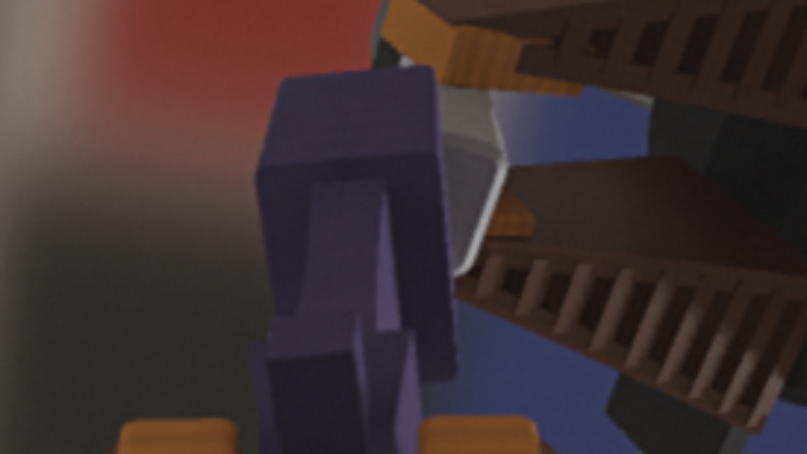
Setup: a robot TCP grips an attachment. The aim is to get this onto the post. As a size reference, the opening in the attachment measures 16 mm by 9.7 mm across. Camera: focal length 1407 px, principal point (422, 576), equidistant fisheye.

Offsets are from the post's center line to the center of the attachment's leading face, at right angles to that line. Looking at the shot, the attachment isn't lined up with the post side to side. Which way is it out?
Left
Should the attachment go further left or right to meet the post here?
right
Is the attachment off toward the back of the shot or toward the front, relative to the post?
Toward the front
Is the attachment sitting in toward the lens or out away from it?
in
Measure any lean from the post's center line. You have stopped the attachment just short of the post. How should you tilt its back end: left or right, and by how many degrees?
Right, 2.5°
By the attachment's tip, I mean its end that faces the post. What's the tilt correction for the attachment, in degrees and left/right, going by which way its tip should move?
2.5° left
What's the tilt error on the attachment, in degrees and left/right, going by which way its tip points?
2.5° right
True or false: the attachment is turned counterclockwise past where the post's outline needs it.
True
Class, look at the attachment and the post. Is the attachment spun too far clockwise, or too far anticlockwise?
anticlockwise
